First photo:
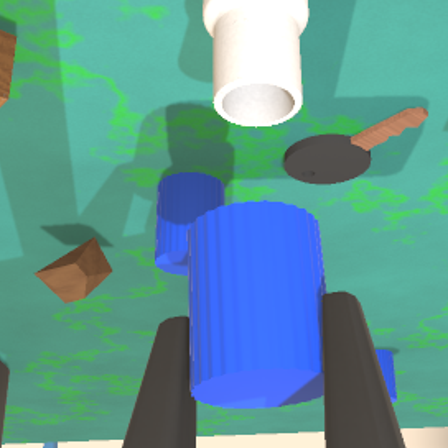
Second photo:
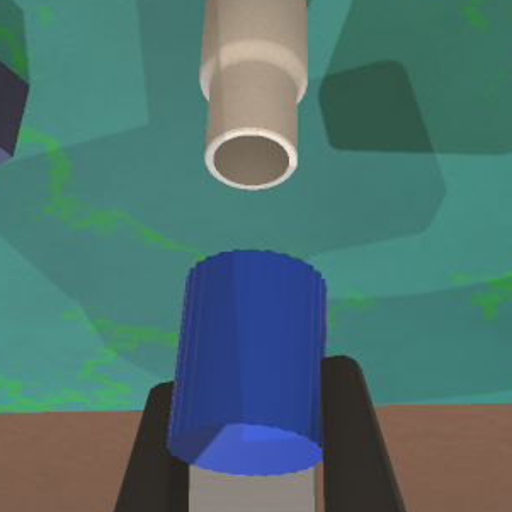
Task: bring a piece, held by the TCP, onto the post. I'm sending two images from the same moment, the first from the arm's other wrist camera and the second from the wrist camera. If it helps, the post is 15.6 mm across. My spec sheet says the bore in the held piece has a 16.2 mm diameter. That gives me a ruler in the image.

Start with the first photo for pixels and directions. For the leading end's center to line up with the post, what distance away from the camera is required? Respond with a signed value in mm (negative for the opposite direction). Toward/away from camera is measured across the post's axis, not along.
0.3

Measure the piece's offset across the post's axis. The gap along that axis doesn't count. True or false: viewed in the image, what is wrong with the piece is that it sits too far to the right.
False

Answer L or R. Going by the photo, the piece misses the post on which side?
L

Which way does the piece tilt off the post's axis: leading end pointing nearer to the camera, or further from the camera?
Further

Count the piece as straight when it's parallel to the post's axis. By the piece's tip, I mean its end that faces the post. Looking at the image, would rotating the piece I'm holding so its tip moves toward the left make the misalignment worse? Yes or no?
Yes

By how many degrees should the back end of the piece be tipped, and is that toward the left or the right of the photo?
2°, toward the left.

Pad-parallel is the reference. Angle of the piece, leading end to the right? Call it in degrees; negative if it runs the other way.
-3
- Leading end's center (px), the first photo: [253, 232]
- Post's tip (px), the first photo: [258, 104]
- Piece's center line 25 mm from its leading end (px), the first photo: [263, 384]
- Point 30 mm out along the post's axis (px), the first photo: [262, 263]
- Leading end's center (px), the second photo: [256, 286]
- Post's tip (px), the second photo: [251, 161]
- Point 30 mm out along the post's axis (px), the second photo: [246, 315]
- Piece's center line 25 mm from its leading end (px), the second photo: [245, 445]
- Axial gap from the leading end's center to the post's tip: 24.7 mm
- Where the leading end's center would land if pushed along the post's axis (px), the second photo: [259, 162]
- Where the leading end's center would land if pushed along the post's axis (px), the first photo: [250, 103]

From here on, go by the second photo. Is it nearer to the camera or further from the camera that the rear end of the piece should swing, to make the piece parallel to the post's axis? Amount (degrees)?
Nearer, 3°

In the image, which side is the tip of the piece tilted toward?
Right
